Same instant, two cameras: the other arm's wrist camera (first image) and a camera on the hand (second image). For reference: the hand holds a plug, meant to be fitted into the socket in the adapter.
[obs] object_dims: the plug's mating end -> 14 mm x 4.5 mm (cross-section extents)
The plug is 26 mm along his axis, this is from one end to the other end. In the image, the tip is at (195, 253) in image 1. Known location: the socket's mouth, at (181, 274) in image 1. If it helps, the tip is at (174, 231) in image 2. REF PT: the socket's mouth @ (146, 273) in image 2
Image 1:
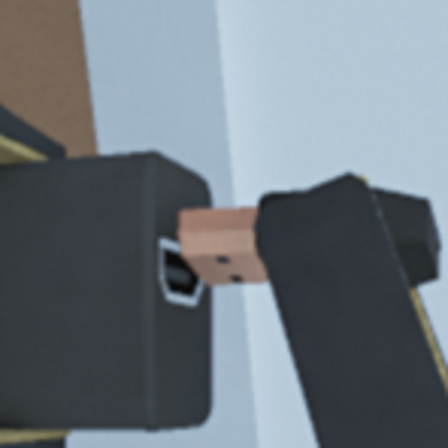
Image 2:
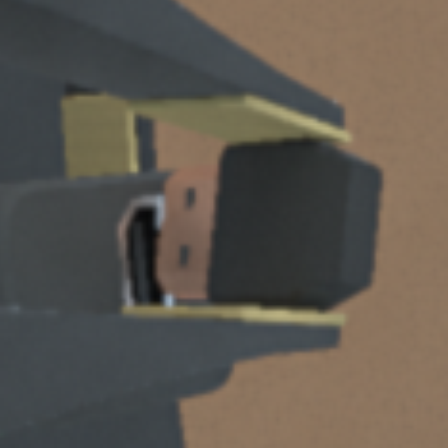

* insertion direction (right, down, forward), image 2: [-0.76, -0.03, 0.65]
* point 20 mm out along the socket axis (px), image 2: (282, 271)
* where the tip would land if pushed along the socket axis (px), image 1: (170, 254)
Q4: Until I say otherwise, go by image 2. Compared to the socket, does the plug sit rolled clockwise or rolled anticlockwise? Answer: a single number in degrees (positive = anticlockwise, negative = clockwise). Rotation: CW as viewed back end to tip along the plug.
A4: -15.6
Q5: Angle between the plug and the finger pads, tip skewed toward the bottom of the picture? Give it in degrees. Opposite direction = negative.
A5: -0.1
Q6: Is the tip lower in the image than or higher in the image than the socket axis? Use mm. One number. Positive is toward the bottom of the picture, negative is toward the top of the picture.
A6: -4.4
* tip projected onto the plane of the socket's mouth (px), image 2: (155, 232)
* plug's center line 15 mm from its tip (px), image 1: (327, 246)
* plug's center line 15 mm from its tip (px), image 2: (276, 227)
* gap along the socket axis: 3.0 mm
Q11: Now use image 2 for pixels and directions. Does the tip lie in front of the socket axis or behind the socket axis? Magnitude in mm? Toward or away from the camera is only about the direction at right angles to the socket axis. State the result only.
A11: 1.6 mm behind
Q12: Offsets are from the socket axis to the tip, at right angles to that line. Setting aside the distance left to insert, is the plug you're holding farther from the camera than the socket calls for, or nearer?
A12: Farther
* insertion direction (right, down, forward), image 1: [-0.91, 0.00, 0.42]
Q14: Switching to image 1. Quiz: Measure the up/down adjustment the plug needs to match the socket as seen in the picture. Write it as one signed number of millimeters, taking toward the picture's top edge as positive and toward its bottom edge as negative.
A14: -2.4 mm
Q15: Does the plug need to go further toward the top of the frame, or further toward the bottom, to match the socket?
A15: Further toward the bottom
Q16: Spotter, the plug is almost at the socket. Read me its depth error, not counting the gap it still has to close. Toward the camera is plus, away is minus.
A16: +4.1 mm
